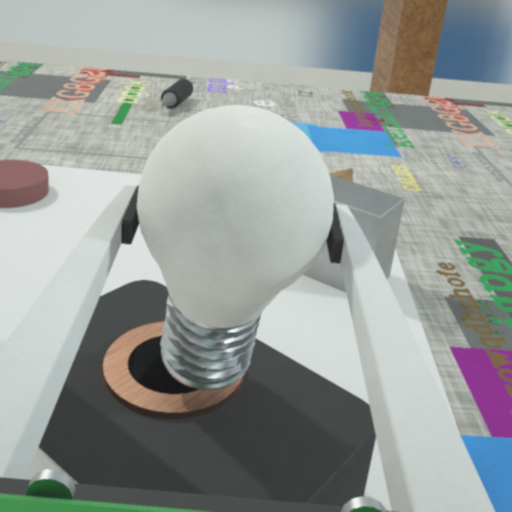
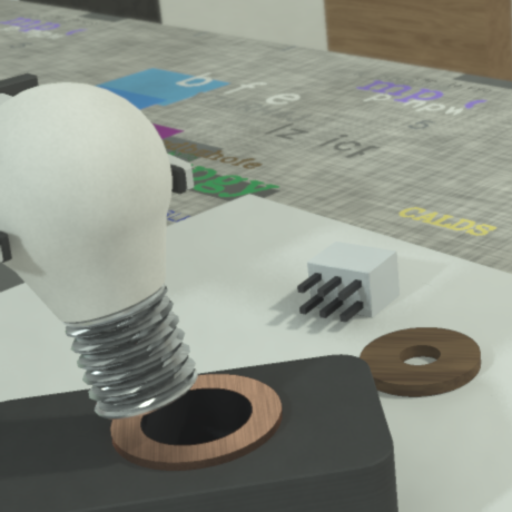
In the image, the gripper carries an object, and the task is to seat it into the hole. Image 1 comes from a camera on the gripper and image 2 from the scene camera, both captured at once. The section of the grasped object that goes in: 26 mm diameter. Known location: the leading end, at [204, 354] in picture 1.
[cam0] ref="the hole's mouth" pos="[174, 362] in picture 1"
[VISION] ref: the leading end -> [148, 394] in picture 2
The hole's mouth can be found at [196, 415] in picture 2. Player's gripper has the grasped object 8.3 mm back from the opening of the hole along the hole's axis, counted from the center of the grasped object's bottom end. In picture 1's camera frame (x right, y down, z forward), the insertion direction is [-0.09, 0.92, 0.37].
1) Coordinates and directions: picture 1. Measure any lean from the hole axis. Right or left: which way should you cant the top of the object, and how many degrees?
Left, 4 degrees
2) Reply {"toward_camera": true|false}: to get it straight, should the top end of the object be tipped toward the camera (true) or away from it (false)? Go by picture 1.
{"toward_camera": false}
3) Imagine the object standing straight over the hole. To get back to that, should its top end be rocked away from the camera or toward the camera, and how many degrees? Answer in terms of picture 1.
Away from the camera, 13 degrees.
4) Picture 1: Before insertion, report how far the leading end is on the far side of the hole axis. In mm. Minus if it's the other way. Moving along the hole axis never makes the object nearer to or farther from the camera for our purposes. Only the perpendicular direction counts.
-6.1
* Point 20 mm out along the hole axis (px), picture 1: [177, 305]
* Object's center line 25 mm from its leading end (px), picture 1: [217, 291]
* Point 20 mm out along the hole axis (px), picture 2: [187, 342]
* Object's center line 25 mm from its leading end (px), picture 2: [113, 300]
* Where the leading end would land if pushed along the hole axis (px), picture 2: [153, 424]
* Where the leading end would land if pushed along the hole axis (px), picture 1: [203, 377]
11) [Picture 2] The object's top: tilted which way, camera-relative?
Away from the camera.
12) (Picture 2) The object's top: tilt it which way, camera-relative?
Toward the camera.
